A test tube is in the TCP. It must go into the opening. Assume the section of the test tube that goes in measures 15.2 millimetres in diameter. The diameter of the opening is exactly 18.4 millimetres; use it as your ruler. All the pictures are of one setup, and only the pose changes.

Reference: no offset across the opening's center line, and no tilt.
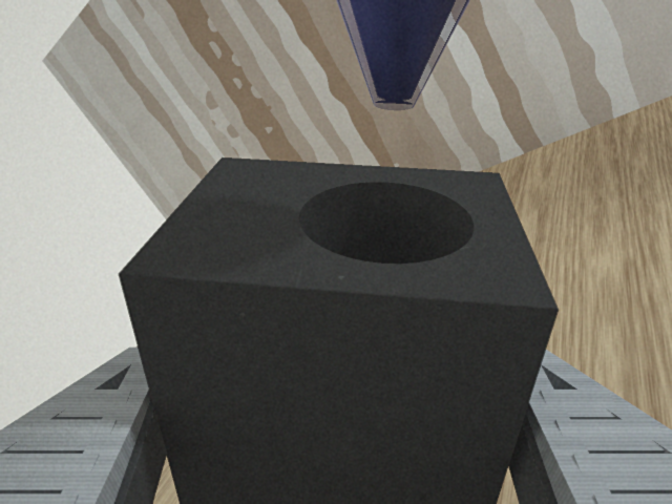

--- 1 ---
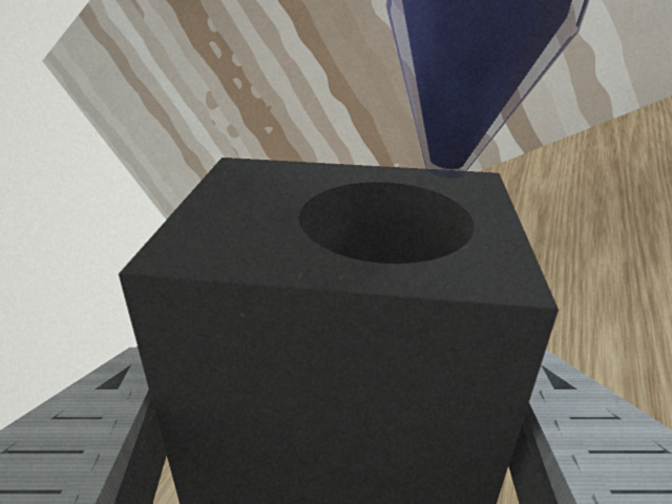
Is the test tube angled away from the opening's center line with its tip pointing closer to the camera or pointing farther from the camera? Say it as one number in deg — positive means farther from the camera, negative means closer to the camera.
3.8
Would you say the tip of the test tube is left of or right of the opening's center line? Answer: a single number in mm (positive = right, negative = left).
5
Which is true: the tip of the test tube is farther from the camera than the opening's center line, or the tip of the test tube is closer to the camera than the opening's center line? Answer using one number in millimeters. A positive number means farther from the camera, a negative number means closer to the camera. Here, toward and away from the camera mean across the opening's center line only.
-1
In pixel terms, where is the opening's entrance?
[385, 216]
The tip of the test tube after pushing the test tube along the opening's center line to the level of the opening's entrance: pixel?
[437, 224]
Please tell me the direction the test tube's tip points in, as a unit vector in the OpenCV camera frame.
[-0.07, 0.81, 0.59]

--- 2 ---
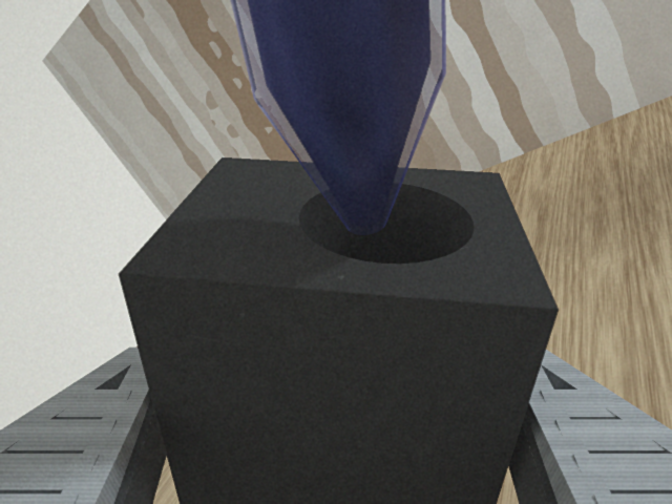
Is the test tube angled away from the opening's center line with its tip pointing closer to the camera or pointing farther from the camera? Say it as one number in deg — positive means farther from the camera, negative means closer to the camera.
4.9
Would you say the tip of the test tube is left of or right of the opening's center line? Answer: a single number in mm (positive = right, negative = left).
-2
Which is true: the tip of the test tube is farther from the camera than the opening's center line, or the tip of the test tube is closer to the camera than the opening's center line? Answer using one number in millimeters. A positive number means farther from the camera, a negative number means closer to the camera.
-5
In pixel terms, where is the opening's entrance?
[385, 216]
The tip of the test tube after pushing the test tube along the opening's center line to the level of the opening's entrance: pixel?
[365, 240]
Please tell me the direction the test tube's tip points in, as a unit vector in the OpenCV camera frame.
[0.14, 0.80, 0.58]
